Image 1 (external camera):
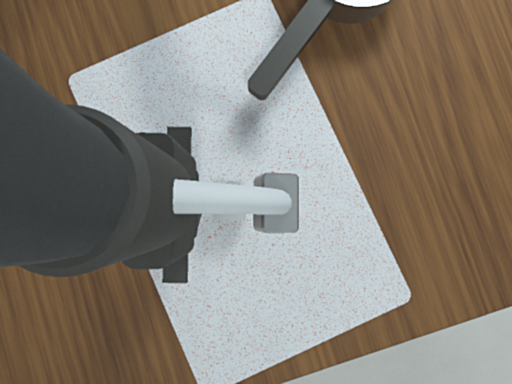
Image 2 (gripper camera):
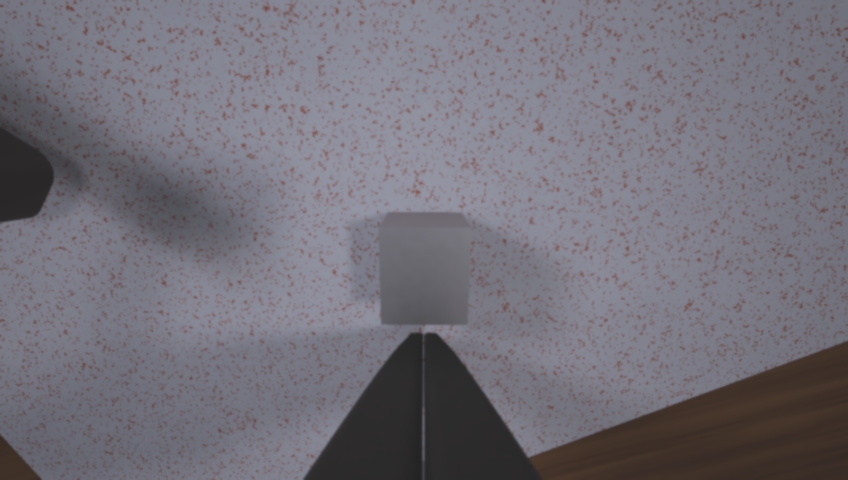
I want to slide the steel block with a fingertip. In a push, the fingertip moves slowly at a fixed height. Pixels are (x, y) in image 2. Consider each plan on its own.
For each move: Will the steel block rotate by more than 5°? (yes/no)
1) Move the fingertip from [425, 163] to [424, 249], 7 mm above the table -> no
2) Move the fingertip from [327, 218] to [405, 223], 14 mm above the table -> yes
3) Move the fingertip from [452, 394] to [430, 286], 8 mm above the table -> no
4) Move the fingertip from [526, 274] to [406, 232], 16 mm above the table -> yes
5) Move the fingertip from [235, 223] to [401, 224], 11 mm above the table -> yes
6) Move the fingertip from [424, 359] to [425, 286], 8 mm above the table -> no
